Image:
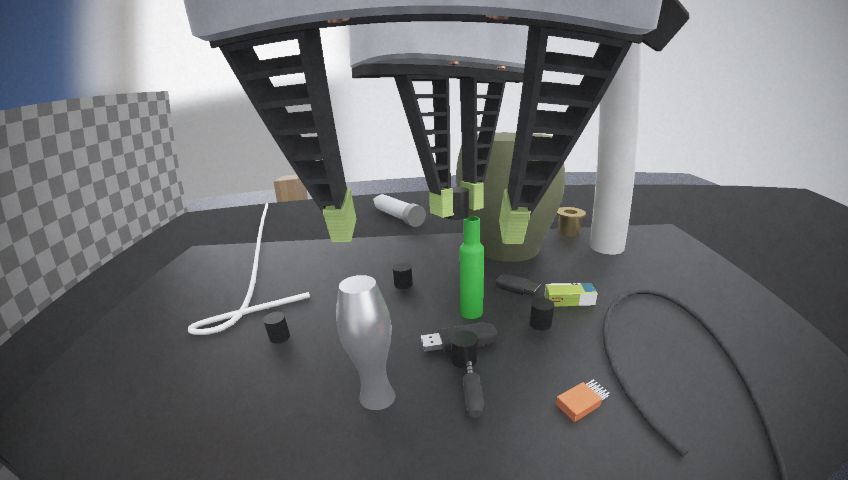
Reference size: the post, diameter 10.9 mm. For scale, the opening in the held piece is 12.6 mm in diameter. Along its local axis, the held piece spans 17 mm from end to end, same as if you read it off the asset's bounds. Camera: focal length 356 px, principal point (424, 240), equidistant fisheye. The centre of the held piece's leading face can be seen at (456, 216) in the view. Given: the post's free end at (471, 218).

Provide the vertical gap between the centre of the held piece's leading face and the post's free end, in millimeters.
4 mm

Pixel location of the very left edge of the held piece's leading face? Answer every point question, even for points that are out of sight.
(444, 216)

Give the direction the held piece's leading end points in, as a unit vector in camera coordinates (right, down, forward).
[0.04, 0.93, 0.36]

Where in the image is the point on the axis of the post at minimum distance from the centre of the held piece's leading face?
(471, 212)

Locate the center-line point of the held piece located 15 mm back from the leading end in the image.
(456, 193)

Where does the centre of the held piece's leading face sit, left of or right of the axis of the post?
left

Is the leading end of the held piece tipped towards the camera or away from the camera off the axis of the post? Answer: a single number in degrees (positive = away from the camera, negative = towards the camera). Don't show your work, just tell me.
-0.8

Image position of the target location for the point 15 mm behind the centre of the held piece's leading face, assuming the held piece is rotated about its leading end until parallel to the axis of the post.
(456, 193)

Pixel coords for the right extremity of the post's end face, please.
(480, 218)

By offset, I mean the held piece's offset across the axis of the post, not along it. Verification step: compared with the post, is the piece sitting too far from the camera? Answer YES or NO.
NO

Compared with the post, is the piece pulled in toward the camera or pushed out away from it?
Pulled in

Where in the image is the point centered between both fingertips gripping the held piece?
(457, 210)
